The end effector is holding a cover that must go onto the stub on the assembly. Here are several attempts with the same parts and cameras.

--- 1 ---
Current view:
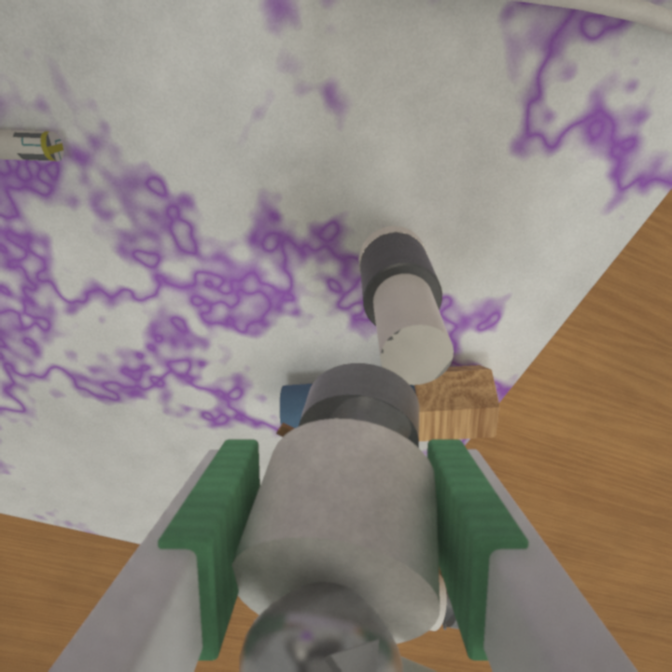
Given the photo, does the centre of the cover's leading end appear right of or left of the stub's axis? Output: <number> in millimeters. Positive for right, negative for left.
-14.4
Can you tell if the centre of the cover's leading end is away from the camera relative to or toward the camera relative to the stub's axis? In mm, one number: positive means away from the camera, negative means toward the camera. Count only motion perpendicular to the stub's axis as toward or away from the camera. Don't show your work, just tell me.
2.0
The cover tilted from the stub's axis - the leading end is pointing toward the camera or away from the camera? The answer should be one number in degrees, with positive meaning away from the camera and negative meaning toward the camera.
0
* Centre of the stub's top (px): (416, 356)

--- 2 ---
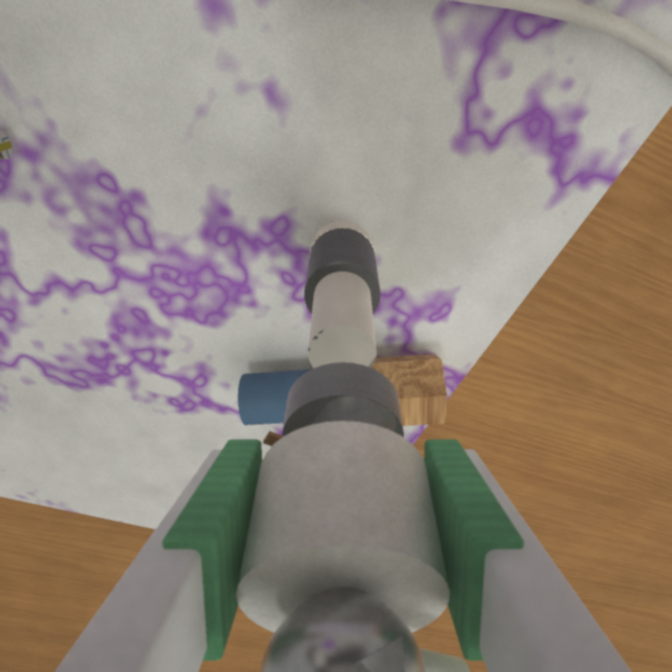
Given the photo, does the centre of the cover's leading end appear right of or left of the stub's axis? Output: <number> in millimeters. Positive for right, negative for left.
0.2
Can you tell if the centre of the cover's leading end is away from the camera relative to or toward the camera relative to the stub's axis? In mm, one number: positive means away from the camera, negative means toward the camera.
0.3
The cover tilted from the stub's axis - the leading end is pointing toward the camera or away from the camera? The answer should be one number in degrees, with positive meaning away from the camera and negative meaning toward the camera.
0
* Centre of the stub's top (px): (342, 353)

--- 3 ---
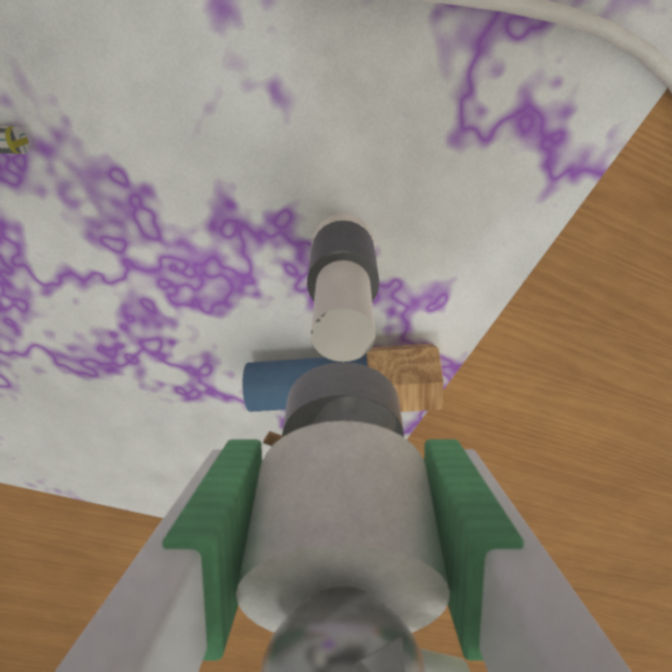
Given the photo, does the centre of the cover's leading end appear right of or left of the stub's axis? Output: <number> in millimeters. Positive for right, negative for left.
0.0
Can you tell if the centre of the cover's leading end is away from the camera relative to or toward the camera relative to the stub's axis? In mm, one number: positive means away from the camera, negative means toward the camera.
0.0
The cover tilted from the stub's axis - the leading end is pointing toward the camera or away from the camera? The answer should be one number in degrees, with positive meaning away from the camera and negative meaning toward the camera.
0
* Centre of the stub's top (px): (343, 336)

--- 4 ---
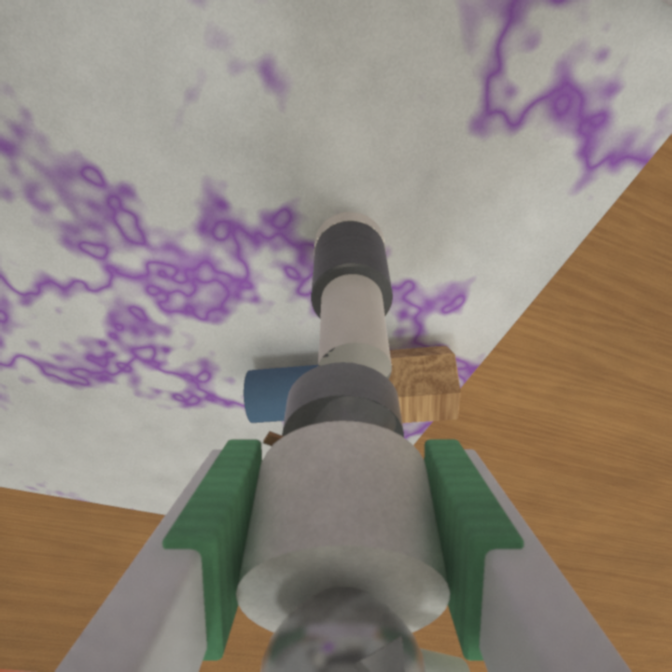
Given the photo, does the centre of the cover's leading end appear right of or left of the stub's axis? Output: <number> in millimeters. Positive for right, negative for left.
-2.9
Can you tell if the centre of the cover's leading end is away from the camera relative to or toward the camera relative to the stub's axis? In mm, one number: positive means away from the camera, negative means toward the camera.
0.7
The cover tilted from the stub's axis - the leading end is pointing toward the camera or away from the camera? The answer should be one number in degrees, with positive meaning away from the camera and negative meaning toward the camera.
5
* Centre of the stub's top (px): (354, 370)

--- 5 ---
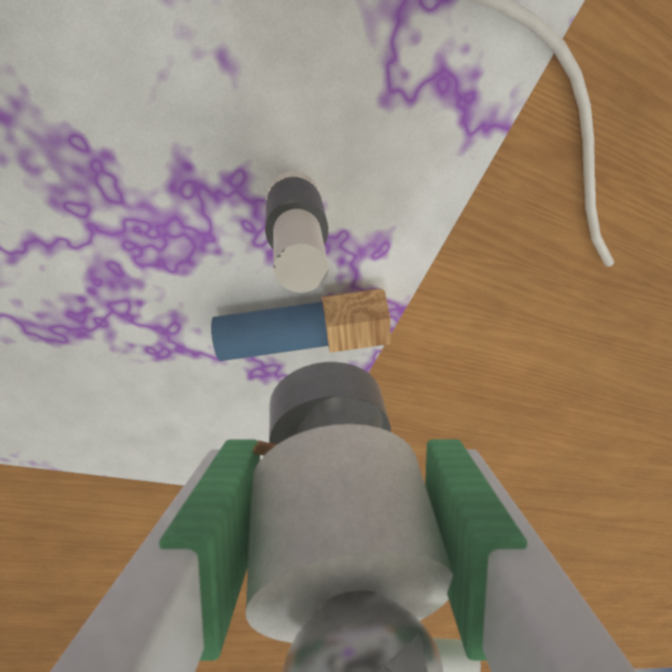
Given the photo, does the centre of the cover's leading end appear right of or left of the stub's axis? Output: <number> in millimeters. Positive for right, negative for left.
2.4
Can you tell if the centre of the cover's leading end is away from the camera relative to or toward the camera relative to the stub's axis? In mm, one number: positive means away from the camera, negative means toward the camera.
2.0
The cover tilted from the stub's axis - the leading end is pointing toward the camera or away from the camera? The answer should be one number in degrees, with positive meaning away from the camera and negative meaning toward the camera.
0
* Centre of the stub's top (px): (301, 269)

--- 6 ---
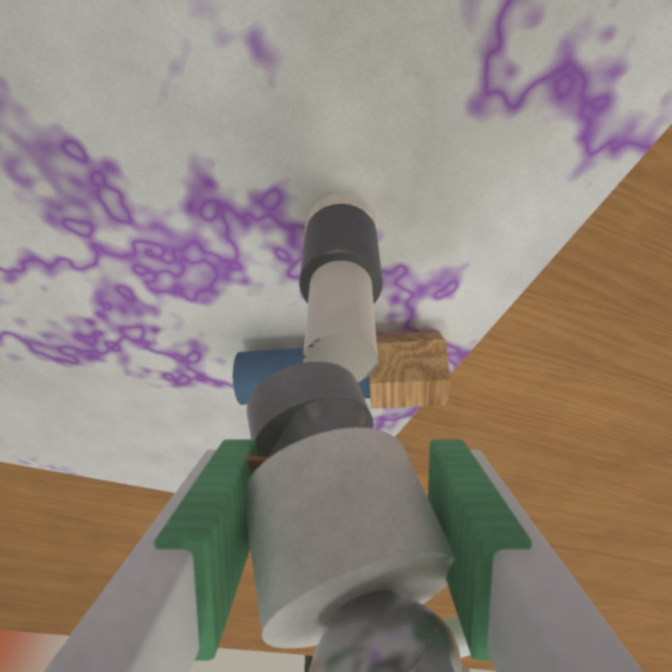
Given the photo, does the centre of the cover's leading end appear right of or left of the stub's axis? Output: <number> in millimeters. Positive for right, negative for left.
-8.0
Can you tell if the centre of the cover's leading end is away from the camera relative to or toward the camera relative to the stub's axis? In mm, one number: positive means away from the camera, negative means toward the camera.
1.0
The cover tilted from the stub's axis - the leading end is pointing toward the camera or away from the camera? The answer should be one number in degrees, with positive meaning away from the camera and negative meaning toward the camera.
2
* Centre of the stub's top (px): (340, 360)

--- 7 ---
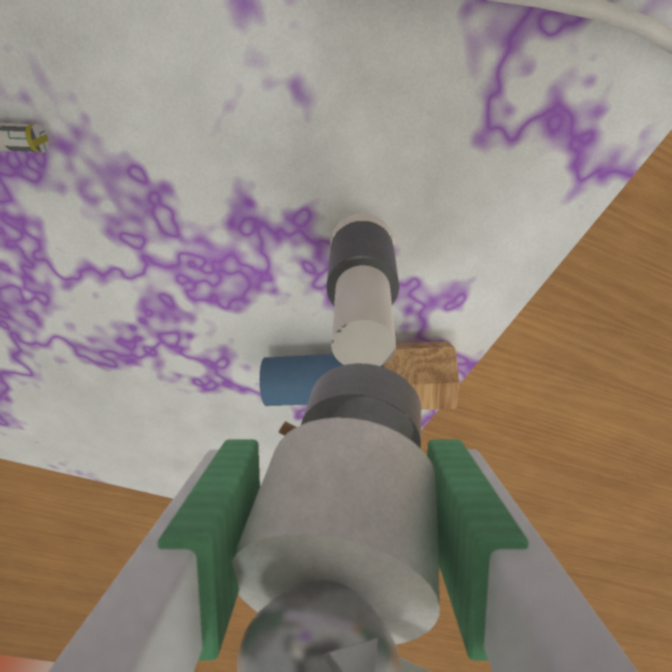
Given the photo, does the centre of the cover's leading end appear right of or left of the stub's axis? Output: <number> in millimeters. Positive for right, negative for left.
0.2
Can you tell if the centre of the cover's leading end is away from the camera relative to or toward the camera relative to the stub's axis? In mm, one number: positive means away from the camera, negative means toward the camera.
-3.5
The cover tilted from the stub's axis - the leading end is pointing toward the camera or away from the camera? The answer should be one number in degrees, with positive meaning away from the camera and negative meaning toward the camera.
5
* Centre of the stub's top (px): (363, 346)

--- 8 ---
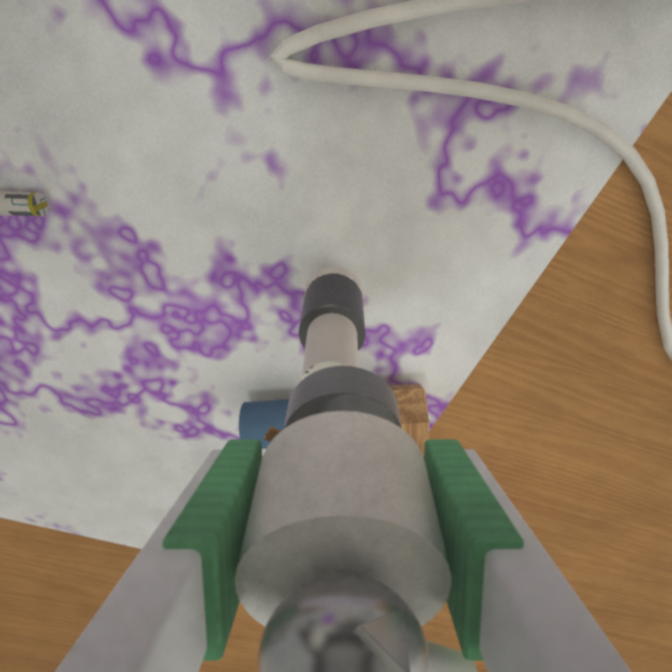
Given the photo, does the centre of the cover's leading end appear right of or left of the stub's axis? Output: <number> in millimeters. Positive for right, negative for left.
3.5
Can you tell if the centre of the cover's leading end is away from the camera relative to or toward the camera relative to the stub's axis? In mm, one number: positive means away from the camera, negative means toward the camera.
-14.9
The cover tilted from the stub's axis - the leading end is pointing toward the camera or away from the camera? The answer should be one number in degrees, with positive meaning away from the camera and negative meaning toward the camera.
3
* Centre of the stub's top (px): (330, 385)
